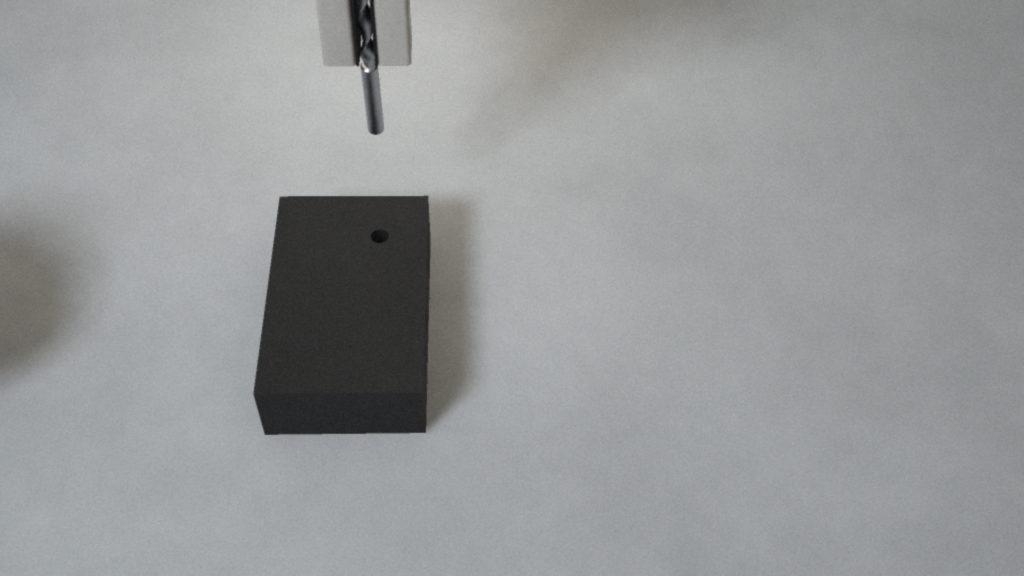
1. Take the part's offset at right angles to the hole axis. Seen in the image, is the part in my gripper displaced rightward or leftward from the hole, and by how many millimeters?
Rightward, 2.1 mm

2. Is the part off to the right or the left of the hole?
It's off to the right.

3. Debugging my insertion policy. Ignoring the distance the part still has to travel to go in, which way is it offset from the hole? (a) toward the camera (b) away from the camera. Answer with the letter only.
b

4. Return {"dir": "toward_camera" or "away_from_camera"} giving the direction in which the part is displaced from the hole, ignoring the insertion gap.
{"dir": "away_from_camera"}

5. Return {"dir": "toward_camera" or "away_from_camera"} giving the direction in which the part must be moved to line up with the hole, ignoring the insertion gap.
{"dir": "toward_camera"}

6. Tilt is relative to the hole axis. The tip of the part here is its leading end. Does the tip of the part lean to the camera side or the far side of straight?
It leans to the far side, by 4.1°.
